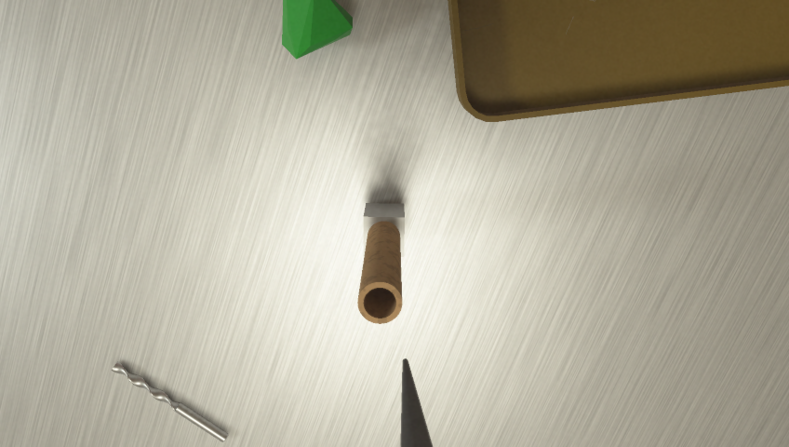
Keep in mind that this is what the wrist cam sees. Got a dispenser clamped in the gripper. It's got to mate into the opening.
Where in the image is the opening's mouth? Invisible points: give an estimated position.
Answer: (379,303)
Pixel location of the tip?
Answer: (405,361)
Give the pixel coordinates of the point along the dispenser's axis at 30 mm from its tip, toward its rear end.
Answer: (412,419)
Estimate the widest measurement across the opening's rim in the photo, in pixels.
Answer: 33 px
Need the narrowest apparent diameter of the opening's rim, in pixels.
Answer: 30 px
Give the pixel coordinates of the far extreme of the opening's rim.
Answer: (379,318)
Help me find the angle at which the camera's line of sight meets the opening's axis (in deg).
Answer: 22 deg
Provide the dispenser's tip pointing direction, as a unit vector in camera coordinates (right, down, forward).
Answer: [-0.04, -0.19, 0.98]
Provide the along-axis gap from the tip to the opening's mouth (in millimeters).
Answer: 41.2 mm
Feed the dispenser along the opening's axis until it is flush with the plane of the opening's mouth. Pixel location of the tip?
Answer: (403,300)
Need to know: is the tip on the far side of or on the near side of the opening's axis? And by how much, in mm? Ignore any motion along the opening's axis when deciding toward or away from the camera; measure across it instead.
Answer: near side, 1.0 mm
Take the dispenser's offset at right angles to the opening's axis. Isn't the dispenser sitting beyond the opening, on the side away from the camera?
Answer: No
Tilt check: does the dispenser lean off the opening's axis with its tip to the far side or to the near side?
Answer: far side
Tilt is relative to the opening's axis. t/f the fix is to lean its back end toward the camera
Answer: false
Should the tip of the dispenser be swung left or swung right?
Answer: It should be swung right.
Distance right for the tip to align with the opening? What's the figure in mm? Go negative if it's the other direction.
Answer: -7.3
